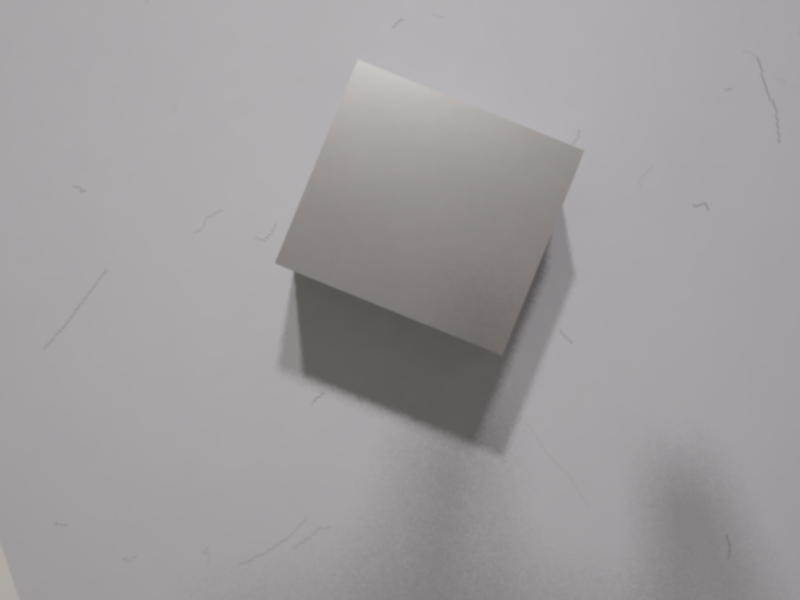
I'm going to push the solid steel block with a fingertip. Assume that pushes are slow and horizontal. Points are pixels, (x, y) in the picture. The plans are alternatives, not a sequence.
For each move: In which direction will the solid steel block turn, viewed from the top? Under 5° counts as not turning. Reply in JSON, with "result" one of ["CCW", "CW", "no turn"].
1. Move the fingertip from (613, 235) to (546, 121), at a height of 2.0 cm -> {"result": "CCW"}
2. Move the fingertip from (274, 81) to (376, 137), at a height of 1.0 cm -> {"result": "CW"}
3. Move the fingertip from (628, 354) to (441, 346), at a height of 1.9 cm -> {"result": "CW"}
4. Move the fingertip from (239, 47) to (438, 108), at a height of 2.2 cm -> {"result": "CW"}
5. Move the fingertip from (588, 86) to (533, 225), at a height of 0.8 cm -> {"result": "CW"}
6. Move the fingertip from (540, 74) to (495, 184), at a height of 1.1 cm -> {"result": "CW"}
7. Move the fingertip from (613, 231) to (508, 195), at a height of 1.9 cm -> {"result": "CCW"}
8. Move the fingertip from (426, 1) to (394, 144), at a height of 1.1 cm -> {"result": "CCW"}
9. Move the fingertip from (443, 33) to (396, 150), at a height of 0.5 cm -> {"result": "CCW"}
